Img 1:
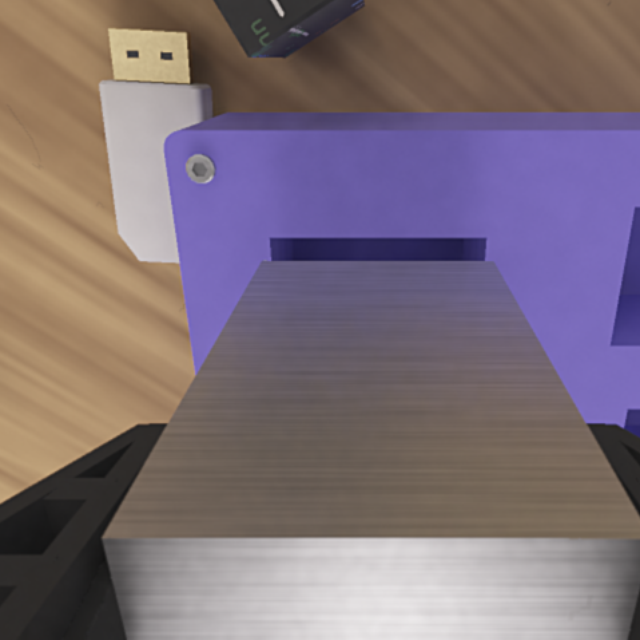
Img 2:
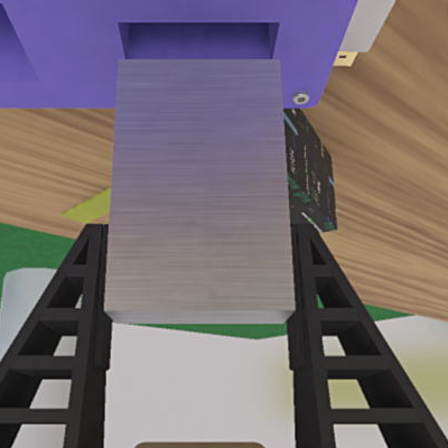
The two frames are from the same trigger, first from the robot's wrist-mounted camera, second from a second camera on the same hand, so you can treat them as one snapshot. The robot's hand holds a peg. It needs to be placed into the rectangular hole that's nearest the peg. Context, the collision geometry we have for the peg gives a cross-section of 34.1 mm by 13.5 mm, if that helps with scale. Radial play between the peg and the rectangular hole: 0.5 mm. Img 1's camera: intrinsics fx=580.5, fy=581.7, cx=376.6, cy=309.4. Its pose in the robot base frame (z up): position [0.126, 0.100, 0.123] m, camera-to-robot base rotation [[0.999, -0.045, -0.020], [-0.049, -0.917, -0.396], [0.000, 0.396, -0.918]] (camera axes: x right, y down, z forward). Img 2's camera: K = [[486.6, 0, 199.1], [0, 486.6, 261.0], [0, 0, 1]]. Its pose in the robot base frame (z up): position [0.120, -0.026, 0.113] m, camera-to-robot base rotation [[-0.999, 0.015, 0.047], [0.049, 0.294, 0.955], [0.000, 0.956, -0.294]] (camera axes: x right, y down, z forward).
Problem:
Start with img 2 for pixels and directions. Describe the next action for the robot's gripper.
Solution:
It's lined up and straight, so push it straight in.
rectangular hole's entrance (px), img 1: [378, 280]
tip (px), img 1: [377, 303]
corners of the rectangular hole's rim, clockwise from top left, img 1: [269, 237], [486, 237], [480, 319], [275, 319]
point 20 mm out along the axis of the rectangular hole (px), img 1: [378, 332]
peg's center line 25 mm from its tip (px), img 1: [377, 389]
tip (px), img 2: [199, 80]
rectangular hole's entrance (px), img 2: [198, 46]
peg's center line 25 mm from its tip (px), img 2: [199, 181]
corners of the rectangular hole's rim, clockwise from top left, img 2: [117, 22], [280, 22], [270, 67], [127, 67]
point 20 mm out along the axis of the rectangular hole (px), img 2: [198, 122]
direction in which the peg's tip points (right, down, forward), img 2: [0.00, -0.96, 0.29]
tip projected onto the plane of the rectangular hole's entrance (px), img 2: [199, 45]
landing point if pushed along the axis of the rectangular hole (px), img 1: [377, 281]
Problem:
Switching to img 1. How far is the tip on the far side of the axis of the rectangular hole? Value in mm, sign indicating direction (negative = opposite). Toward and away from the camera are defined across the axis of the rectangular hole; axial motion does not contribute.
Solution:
0
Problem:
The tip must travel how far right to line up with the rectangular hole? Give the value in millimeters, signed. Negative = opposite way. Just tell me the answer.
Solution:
0
